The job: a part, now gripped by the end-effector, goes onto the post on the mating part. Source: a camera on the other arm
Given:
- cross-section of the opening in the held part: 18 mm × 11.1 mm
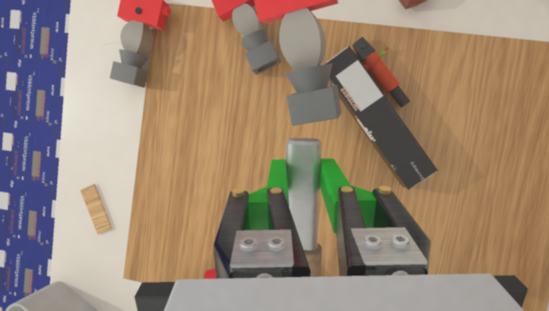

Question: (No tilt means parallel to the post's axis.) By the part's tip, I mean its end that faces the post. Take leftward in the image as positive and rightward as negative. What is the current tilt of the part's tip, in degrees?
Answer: -12°

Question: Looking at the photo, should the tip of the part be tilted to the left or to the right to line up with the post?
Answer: To the left.

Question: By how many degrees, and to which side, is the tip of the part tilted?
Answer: 12° to the right

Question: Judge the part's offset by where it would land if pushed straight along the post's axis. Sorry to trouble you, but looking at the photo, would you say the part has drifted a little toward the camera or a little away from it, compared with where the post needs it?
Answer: away

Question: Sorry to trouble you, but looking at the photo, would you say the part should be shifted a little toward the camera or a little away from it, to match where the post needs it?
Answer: toward

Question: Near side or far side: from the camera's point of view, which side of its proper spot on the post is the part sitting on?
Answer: Far side

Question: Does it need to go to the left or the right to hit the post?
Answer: left

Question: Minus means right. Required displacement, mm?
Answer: 6.7 mm
